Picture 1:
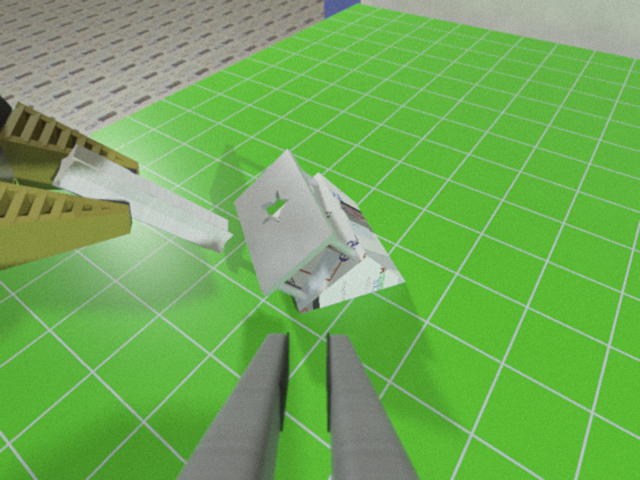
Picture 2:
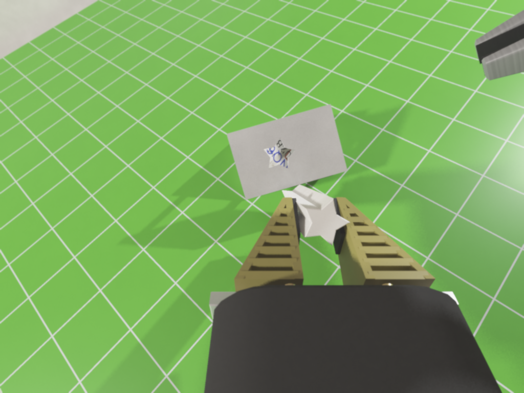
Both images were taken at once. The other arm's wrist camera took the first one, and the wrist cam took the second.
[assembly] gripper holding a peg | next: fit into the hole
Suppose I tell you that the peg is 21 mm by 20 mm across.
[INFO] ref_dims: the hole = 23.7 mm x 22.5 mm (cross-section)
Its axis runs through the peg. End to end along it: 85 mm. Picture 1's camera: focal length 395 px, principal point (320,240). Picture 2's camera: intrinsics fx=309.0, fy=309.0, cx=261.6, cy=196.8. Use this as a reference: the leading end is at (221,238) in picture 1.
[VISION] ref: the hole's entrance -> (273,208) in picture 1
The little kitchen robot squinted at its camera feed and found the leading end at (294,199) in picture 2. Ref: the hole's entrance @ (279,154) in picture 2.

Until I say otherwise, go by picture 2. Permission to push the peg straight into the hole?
No. Turn the peg 16° counterclockwise, as seen from its rear end. Move the peg 0.0099 m left and 0.0315 m up in the image. Then slide it straight in.
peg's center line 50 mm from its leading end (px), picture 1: (141,201)
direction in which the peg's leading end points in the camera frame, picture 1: [0.60, 0.35, 0.71]
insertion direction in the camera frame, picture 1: [0.60, 0.38, 0.70]
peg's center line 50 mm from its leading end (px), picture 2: (308,210)
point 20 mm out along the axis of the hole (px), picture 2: (281,153)
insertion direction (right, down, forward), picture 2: [-0.03, -0.11, 0.99]
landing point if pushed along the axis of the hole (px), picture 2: (292,197)
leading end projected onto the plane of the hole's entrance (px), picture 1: (235,245)

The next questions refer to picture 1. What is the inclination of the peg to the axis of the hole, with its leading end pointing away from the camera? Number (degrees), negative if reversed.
1
